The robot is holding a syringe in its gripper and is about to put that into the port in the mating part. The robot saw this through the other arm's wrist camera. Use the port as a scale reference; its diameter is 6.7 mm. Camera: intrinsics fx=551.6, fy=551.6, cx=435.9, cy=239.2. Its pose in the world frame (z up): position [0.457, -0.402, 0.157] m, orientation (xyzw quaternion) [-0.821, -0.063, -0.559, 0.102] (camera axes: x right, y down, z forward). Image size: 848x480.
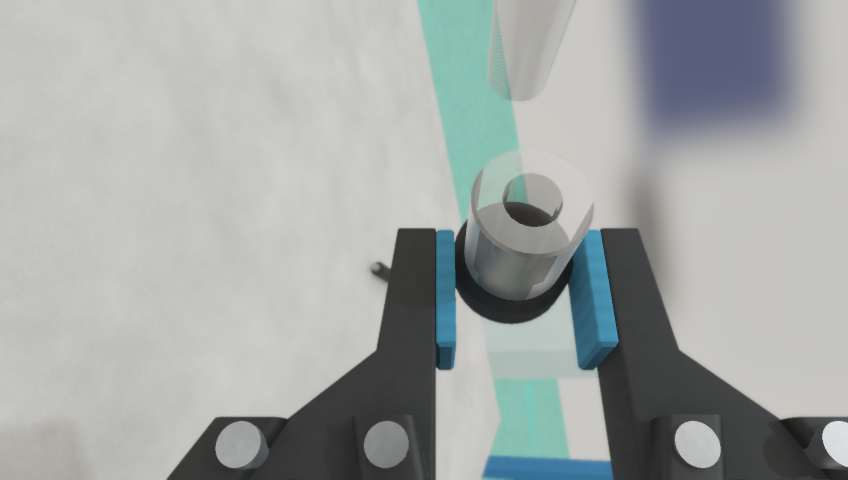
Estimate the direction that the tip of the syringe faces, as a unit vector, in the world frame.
[0.91, -0.15, -0.38]
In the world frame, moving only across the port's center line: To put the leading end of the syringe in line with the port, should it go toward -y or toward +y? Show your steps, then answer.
Move to the right ≈ 4.5 mm, along [0.31, -0.29, 0.90]
Move away from the viewer ≈ -0.2 mm, along [0.25, 0.94, 0.22]
y: 4.5 × -0.29 + -0.2 × 0.94 = -1.5 mm
Answer: -y
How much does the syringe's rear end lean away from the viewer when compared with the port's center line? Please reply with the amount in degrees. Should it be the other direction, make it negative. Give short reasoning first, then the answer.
If it were straight, the syringe would be seen about 40° from end-on
It's seen about 40° from end-on
Its rear end leans 40 - 40 = 0°
Answer: 0
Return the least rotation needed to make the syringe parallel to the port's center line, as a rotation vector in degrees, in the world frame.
[0, -1, 0]
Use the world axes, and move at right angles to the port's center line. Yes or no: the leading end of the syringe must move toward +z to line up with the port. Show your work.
Move to the right ≈ 4.5 mm, along [0.31, -0.29, 0.90]
Move away from the viewer ≈ -0.2 mm, along [0.25, 0.94, 0.22]
z: 4.5 × 0.9 + -0.2 × 0.22 = 4.0 mm
Answer: Yes
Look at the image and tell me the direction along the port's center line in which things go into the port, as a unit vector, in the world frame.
[0.92, -0.16, -0.36]
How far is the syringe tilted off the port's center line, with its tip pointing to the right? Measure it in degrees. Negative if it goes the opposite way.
-1
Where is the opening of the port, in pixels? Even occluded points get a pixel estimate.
(532, 199)
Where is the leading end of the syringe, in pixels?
(517, 76)
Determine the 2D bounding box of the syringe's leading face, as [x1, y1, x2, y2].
[487, 53, 546, 101]
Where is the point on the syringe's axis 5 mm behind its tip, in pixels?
(527, 31)
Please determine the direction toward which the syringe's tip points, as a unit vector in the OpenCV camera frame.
[-0.01, 0.38, 0.92]
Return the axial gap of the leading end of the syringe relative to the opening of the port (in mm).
18.8 mm
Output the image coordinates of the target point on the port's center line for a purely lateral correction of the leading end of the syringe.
(571, 91)
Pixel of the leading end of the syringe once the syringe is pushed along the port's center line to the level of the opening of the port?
(494, 187)
